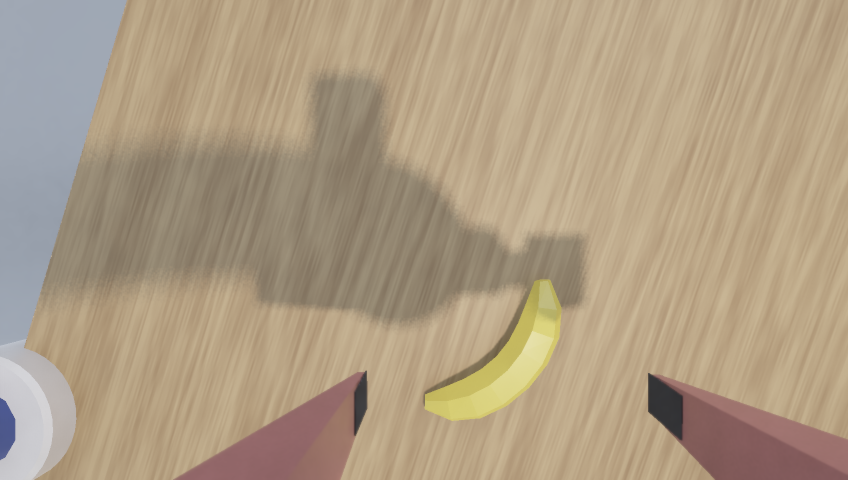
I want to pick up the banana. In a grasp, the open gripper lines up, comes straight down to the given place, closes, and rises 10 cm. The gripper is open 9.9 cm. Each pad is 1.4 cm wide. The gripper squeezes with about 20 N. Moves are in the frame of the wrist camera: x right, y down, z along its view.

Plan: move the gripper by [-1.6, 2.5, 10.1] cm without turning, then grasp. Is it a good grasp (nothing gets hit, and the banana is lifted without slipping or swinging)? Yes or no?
No

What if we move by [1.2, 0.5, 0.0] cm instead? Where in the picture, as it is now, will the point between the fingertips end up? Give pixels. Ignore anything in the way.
[540, 404]

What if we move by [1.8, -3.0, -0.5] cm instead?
[560, 308]

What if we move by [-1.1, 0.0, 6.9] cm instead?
[458, 344]

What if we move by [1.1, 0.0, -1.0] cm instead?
[544, 401]

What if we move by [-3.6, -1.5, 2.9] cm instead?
[406, 331]

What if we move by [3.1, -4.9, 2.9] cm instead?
[565, 251]

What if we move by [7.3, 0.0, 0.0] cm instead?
[711, 390]
